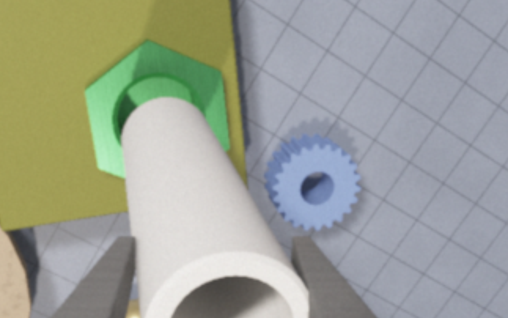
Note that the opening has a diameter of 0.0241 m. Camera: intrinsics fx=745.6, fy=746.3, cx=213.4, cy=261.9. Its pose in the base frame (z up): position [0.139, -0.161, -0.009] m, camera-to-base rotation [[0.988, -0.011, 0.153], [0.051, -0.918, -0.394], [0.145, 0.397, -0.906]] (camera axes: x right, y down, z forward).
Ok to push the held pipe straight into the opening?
Yes. It's lined up and straight, so slide it straight in.
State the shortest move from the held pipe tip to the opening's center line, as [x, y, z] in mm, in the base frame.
[0.0, 0.0, 0.0]
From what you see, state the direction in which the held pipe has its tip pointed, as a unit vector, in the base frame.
[0.00, 0.00, -1.00]
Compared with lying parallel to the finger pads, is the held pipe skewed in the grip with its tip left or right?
left
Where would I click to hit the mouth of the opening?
[159, 120]
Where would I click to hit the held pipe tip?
[167, 142]
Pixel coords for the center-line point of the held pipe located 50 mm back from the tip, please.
[188, 206]
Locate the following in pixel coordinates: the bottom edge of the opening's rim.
[160, 161]
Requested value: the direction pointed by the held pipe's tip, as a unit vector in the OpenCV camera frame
[-0.14, -0.39, 0.91]
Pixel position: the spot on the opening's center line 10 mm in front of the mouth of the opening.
[162, 128]
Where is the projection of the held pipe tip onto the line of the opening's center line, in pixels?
[167, 143]
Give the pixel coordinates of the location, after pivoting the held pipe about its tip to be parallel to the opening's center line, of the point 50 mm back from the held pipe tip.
[189, 206]
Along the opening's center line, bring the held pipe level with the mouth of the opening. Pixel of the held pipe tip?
[159, 120]
